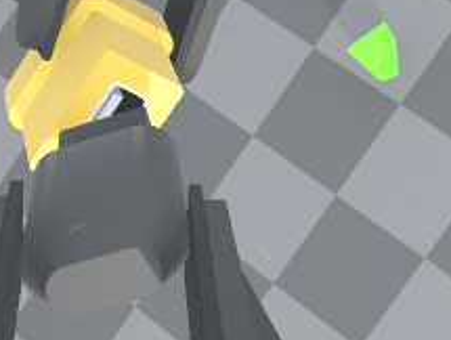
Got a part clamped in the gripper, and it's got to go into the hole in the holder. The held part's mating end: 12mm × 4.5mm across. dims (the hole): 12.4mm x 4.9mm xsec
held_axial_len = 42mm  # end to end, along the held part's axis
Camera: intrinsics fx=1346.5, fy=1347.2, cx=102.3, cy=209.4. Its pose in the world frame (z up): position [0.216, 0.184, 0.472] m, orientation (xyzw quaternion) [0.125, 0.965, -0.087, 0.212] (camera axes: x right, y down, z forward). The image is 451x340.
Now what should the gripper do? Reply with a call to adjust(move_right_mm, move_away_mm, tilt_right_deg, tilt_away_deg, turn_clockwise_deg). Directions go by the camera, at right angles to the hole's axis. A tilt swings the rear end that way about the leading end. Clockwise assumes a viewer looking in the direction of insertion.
adjust(0.0, 0.0, 7, 9, -40)
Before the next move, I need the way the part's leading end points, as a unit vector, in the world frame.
[0.22, -0.60, -0.77]
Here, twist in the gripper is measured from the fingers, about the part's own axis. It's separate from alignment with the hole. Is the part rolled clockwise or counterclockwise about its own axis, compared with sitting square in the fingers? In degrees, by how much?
Counterclockwise, 19.0 deg
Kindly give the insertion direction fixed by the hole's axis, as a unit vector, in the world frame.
[0.31, -0.71, -0.63]
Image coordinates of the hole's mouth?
[106, 129]
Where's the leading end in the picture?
[107, 133]
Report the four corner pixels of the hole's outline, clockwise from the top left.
[115, 84], [146, 100], [96, 172], [65, 157]
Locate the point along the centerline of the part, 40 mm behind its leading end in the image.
[103, 272]
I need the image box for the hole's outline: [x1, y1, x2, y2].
[65, 84, 146, 172]
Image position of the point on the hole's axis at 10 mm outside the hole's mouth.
[117, 166]
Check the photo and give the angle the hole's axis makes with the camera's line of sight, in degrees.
29.3 deg
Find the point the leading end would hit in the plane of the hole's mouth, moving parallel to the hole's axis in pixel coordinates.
[105, 129]
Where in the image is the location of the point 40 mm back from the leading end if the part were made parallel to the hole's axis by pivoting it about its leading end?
[162, 308]
